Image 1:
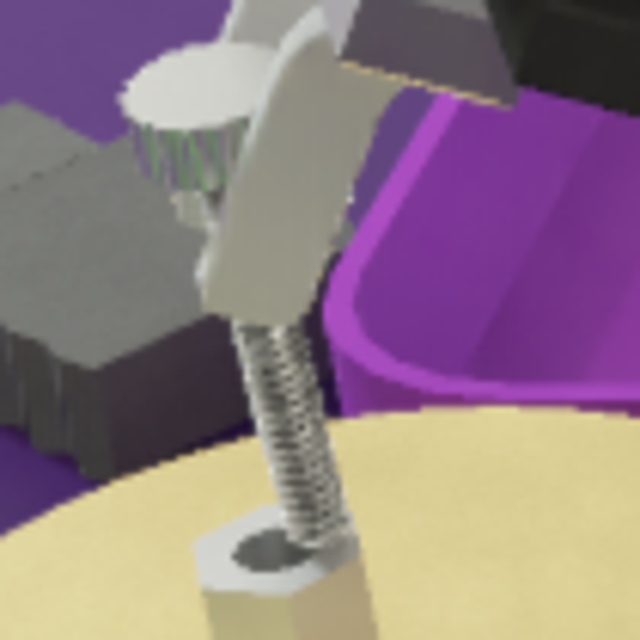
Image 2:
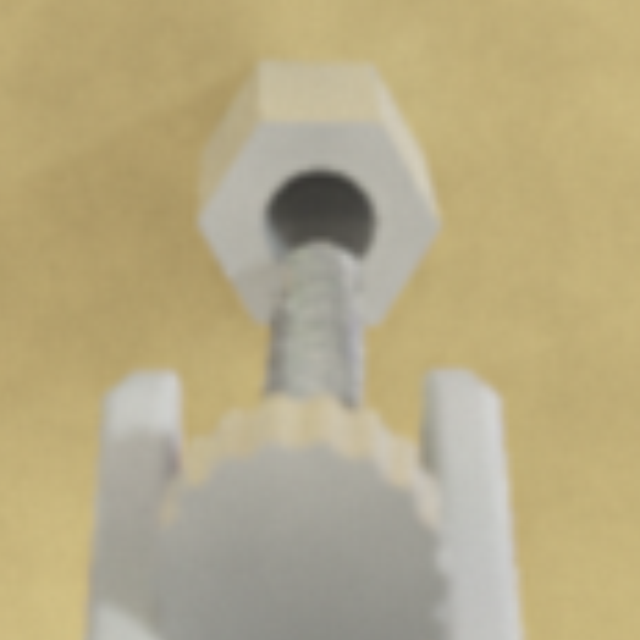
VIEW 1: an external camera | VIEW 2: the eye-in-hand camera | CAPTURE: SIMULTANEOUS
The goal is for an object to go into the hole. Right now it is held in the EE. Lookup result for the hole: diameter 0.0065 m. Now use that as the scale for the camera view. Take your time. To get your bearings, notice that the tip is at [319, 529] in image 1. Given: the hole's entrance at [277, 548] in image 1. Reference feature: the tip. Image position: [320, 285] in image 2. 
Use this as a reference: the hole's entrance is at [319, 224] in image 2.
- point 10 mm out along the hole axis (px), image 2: [325, 287]
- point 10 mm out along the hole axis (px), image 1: [252, 430]
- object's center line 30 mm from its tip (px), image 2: [305, 503]

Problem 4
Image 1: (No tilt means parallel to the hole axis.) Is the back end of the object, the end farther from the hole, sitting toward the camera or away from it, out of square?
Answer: Toward the camera

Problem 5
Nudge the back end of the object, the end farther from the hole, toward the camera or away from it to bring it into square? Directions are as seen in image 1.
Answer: Away from it
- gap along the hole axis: 0.8 mm
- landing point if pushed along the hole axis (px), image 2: [319, 279]
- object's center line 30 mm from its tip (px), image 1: [229, 181]
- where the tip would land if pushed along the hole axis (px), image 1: [321, 539]
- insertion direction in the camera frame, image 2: [-0.01, -0.15, 0.99]

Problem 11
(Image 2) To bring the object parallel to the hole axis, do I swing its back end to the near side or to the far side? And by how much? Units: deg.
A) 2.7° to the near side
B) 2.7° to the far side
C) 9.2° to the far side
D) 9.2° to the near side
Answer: B

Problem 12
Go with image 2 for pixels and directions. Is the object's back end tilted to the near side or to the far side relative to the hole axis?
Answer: near side
